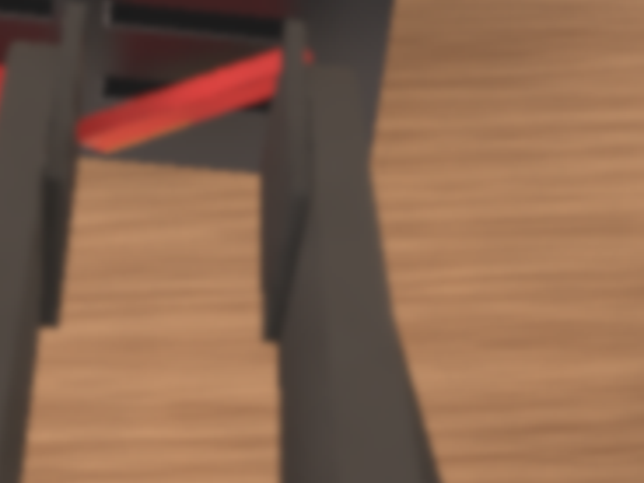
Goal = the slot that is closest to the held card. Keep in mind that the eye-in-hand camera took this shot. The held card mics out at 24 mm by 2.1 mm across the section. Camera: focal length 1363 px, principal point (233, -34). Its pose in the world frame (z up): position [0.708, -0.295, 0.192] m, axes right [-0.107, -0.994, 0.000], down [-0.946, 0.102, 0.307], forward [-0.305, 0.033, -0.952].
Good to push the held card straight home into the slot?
No. Swing the held card's tail end 27° away from the camera, pivoting on its leading end. Twist it 25° clockwise, as seen from its tail end. Move the held card 1.9 mm away from the camera. Then guide it straight in.

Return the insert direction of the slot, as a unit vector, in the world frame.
[0.00, 0.00, -1.00]

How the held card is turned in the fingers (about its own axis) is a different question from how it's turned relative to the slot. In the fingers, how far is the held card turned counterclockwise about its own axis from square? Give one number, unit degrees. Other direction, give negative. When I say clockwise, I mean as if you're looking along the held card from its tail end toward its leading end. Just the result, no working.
23

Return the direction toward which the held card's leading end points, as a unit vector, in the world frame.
[-0.45, 0.06, -0.89]

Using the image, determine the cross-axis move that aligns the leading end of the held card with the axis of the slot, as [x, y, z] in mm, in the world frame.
[-1.9, 0.3, 0.0]
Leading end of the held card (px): (198, 111)
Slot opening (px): (199, 97)
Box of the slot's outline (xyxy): [101, 77, 297, 117]
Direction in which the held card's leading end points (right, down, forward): [-0.01, 0.16, 0.99]
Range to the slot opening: 17.5 cm
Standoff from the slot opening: 8.7 mm
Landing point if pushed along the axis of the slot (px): (200, 83)
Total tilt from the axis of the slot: 27°
